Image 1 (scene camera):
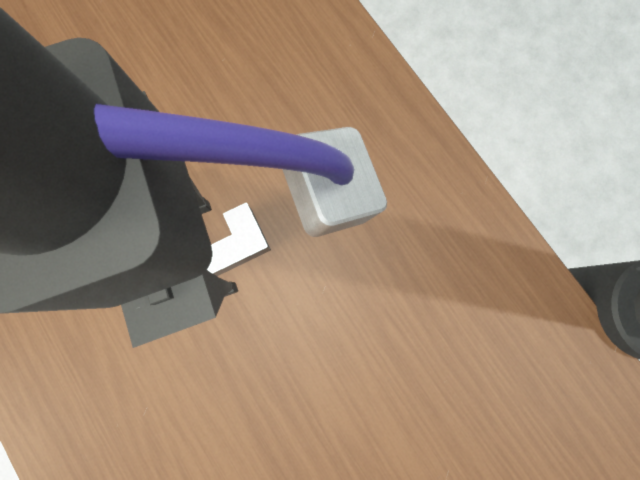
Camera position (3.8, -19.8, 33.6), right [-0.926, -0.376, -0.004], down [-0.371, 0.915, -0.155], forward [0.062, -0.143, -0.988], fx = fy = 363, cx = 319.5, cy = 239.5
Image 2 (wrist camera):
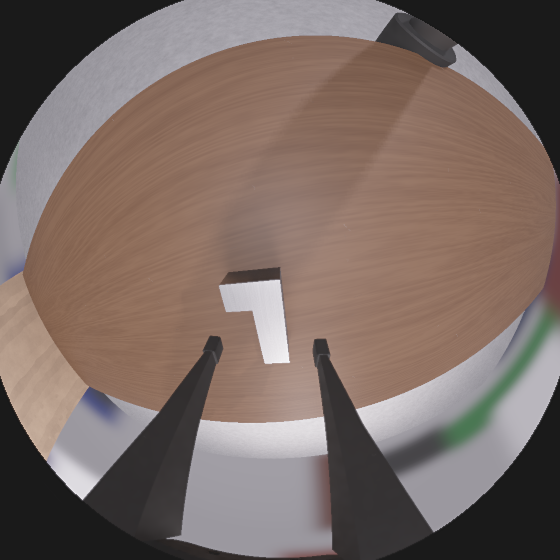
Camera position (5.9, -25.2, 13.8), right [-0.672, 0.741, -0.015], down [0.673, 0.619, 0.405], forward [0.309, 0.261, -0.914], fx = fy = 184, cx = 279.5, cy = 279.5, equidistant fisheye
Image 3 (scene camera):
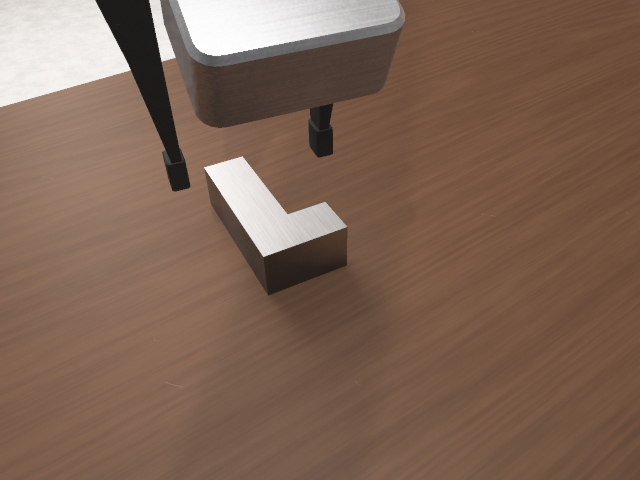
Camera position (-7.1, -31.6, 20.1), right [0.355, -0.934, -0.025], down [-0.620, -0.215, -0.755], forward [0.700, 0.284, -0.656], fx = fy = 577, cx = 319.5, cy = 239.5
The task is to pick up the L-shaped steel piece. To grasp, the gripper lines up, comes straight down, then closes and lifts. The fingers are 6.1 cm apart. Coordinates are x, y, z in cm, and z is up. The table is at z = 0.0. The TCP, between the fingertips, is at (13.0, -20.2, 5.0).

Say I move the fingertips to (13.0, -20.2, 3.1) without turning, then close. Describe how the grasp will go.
The fingers miss it, and close on air.
